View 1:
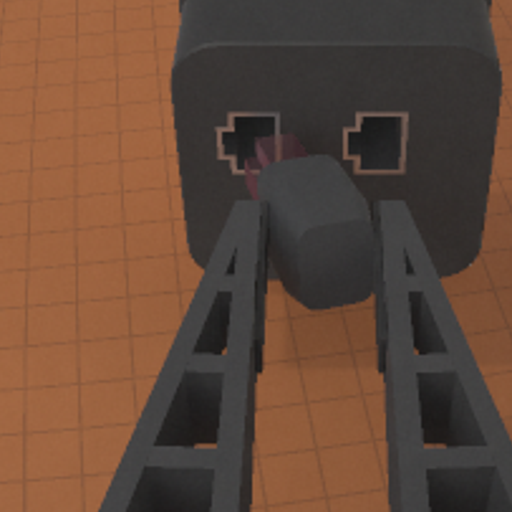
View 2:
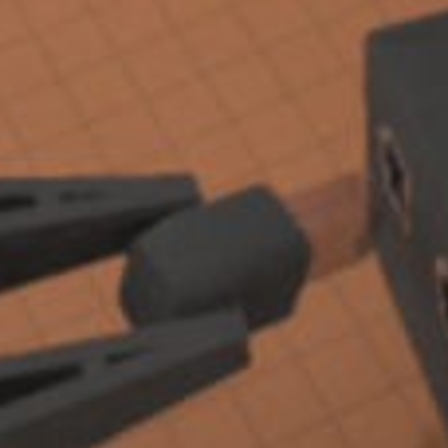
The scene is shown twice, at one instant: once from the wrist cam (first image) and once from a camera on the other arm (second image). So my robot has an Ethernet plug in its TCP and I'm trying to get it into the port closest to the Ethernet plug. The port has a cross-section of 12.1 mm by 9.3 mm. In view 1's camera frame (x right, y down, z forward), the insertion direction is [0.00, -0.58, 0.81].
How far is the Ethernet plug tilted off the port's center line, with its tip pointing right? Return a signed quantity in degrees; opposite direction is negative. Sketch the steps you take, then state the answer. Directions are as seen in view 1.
Tip at [276, 166]
30 mm back along its center line: [326, 248]
If it were straight, that would be at [270, 298]
The difference has a component of 52.3 px right
At about 6.7 px/mm, that's 52.3 / 6.7 = 7.8 mm
Its tail end leans asin(7.8 / 30) = 15° that way, so its tip points left
So: -15
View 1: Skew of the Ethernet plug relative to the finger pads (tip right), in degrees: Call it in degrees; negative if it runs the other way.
-16
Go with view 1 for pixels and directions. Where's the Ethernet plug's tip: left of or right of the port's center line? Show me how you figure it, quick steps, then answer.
Tip at [276, 166], port at [255, 143]
Gap along the axis ≈ 5.8 mm
Pushed straight in, it lands at [277, 144]
Its miss has a component of 21.9 px right
Scale that way ≈ 5.71 px/mm
Offset = 21.9 / 5.71 = 3.8 mm
So: Right
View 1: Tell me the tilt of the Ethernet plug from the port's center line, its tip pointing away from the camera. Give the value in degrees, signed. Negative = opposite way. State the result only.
18
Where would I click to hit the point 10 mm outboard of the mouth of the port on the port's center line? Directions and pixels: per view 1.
[252, 182]
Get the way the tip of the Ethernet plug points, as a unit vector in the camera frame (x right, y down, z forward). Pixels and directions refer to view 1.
[-0.28, -0.31, 0.91]
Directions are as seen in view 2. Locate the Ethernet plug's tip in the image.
[366, 214]
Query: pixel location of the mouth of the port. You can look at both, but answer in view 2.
[397, 179]
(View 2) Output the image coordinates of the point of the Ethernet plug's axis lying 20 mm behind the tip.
[245, 262]
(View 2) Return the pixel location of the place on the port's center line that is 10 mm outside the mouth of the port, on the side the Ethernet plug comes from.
[327, 199]
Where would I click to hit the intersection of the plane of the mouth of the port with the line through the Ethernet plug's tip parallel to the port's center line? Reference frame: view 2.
[406, 202]
